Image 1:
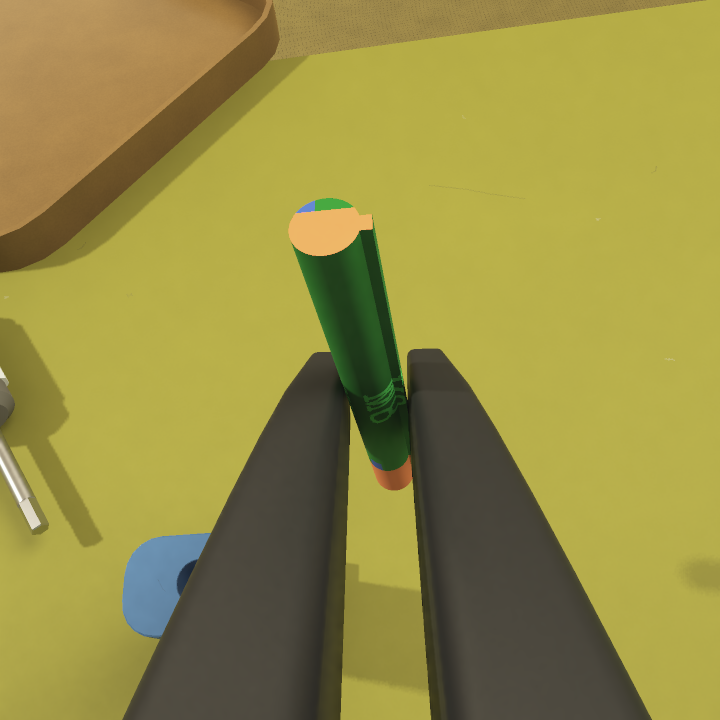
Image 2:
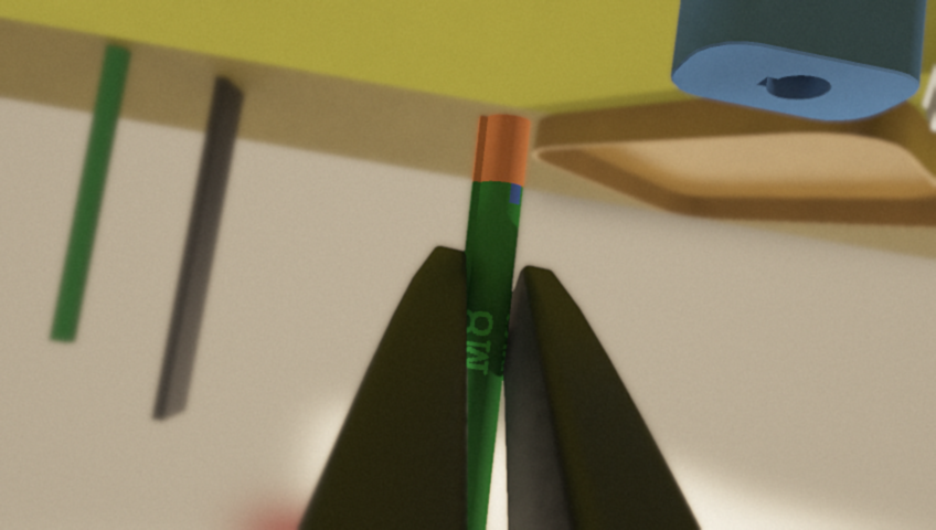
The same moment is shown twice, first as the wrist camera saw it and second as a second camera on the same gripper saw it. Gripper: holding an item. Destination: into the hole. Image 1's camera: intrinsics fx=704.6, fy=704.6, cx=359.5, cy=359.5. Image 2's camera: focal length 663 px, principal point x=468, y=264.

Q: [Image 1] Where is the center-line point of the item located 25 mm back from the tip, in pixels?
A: x=380, y=421
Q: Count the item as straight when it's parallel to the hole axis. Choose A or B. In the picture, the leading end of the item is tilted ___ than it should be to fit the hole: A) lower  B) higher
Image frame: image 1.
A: A
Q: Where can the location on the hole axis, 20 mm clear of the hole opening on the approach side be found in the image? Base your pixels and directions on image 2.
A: x=783, y=217
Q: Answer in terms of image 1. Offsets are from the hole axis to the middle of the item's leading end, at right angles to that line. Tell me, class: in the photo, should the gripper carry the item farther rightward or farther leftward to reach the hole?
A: It should carry it farther leftward.
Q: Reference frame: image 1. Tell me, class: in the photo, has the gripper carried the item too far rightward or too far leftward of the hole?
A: It has carried it too far rightward.
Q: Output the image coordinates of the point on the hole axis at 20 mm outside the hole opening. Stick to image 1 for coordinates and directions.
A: x=165, y=565
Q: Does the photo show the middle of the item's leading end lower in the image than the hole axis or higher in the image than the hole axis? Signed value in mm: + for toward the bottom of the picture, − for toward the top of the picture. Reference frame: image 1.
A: -19.6
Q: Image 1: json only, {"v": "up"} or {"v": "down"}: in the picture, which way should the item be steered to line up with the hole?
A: {"v": "down"}
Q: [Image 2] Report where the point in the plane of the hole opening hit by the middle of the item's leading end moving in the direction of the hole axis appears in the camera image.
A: x=514, y=81
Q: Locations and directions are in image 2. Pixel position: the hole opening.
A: x=797, y=88
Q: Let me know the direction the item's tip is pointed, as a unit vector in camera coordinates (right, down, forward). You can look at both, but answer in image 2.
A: [0.11, -0.99, 0.05]
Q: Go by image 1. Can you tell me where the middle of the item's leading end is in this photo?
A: x=394, y=471
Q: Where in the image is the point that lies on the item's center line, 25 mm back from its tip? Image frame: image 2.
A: x=492, y=265
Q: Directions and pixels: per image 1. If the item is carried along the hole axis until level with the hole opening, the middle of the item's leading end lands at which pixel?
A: x=395, y=481
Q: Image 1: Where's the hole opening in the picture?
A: x=198, y=581
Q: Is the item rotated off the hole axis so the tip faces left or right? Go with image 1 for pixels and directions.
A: right
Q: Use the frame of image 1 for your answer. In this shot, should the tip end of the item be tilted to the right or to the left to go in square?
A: It should be tilted to the left.
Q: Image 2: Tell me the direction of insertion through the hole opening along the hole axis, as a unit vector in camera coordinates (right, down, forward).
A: [0.16, -0.98, 0.12]
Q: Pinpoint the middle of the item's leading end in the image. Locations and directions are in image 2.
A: x=508, y=120
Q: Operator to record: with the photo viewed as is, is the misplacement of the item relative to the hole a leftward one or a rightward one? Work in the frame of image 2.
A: Leftward
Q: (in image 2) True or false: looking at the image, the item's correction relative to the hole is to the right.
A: True
